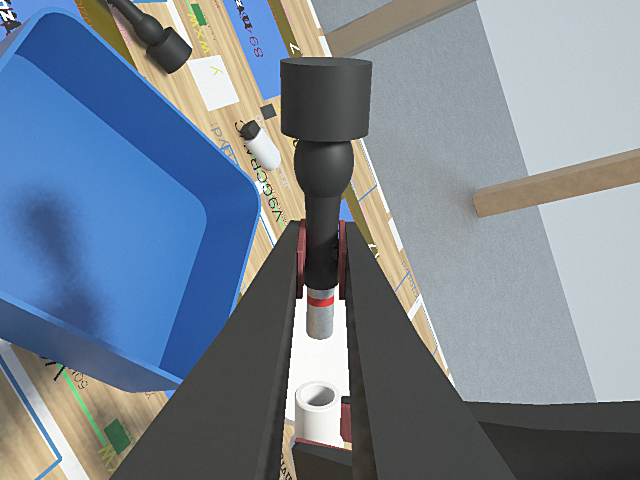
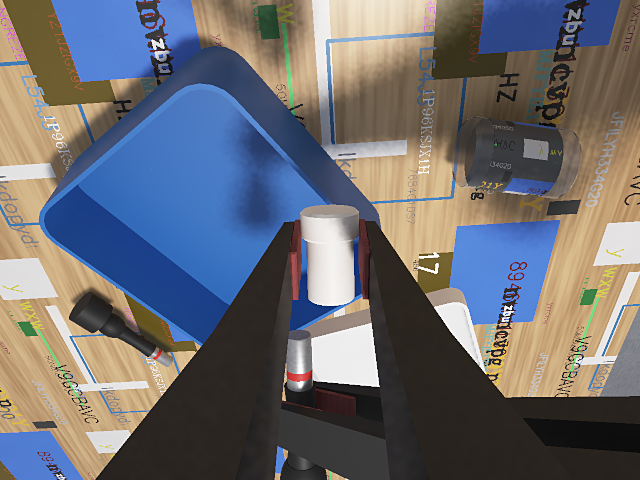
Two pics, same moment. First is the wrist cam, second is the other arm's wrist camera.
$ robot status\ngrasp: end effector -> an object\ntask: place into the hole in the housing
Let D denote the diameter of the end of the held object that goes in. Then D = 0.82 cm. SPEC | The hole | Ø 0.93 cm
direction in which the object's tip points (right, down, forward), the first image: [-0.02, 0.91, 0.40]
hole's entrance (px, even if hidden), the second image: [331, 297]
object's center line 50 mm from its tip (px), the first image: [323, 172]
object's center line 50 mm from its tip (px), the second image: [303, 473]
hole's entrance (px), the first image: [317, 394]
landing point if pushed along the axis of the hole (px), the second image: [296, 292]
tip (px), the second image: [298, 334]
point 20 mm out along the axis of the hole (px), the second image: [332, 359]
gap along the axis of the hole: 13.8 mm
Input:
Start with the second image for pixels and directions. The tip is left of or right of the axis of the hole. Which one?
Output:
left
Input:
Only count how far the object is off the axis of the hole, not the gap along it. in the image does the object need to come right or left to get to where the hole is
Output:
right
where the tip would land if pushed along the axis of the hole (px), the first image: [318, 369]
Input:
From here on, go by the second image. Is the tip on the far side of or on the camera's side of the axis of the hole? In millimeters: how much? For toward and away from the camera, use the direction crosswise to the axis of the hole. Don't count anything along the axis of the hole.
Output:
far side, 5.3 mm
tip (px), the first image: [319, 332]
